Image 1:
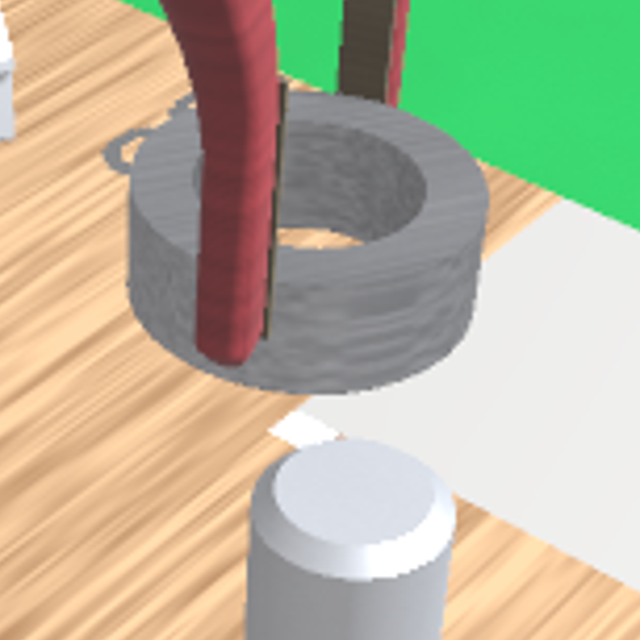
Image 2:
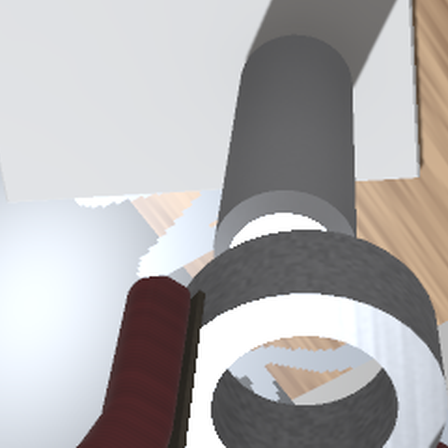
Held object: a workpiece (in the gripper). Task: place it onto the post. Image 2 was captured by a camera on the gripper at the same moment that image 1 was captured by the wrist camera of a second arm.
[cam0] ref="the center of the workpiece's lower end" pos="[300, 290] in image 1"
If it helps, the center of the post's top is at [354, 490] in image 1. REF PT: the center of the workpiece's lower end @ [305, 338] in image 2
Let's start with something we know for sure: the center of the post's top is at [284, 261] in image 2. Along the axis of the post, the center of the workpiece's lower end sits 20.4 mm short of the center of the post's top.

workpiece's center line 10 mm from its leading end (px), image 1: [309, 186]
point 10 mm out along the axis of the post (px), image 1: [361, 401]
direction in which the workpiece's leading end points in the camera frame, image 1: [-0.06, 0.78, 0.62]
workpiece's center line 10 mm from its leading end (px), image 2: [304, 407]
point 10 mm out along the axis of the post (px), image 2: [281, 313]
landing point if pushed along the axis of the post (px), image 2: [309, 228]
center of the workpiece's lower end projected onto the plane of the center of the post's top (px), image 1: [289, 479]
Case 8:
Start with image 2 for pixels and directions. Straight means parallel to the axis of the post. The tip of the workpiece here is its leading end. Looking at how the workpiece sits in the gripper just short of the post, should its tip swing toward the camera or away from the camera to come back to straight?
Its tip should swing 2° away from the camera.
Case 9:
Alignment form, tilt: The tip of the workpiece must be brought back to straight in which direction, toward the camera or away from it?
The tip must be brought back 2° away from the camera.
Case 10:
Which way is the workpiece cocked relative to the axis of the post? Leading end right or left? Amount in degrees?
left, 1°
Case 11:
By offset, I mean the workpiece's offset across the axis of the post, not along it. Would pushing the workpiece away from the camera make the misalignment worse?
No
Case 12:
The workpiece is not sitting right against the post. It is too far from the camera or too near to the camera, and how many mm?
Too near to the camera, by 5.0 mm.
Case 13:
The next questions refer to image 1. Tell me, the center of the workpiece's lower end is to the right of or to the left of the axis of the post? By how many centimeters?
left, 0.56 cm
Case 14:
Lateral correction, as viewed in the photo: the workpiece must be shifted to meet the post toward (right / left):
Right
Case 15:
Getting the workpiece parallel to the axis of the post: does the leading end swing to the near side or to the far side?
far side
